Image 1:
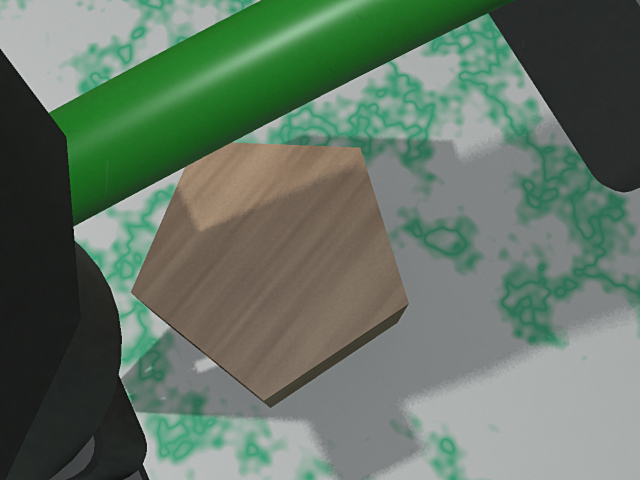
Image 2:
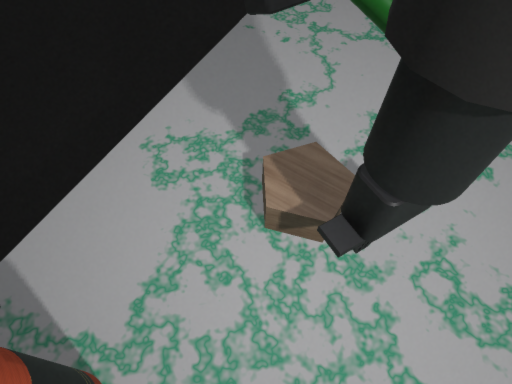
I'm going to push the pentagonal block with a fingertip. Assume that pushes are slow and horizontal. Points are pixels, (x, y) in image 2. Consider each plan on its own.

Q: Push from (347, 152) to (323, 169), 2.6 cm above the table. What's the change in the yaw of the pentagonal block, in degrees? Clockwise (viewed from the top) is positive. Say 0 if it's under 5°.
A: 0

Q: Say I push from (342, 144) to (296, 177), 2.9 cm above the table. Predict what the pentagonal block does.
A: It slides, and turns counterclockwise by about 20° (seen from above).

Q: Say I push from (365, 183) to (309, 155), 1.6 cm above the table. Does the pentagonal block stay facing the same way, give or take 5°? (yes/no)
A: no

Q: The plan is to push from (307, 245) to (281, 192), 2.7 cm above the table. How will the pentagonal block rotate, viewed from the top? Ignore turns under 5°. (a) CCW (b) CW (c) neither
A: b

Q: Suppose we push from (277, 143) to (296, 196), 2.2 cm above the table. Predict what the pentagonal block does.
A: It slides, and turns counterclockwise by about 15° (seen from above).
